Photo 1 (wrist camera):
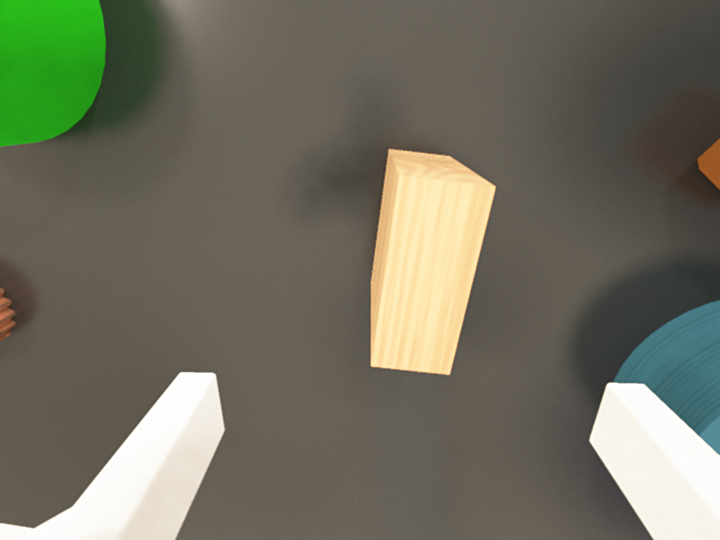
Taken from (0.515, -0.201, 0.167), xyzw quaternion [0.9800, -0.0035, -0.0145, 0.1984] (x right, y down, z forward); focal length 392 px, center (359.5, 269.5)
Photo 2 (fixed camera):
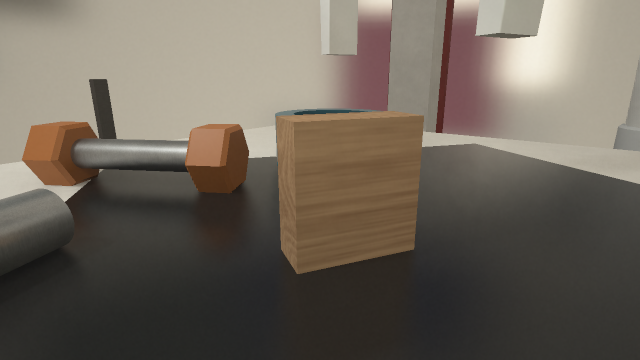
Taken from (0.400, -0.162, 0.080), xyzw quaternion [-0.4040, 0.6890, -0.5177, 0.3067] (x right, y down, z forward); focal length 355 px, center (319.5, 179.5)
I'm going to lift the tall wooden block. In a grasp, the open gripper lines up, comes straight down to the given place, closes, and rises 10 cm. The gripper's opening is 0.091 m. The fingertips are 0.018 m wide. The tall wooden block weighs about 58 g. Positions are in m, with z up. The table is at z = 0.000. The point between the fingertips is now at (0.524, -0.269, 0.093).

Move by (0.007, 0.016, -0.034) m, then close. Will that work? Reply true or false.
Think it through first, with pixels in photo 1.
Open fingertips: (275, 285) and (574, 291)
Their height above the table: 0.059 m
Way in: clear.
The fingers overlap it by 0.006 m from their tips.
Width at the pads: 0.026 m
Once gripped, the pads press on it head-on.
Weight: about 58 g
Center of mass: (415, 247), 0.004 m horizontally from the middle of where it's gripped
The pads can hold that.
Answer: true
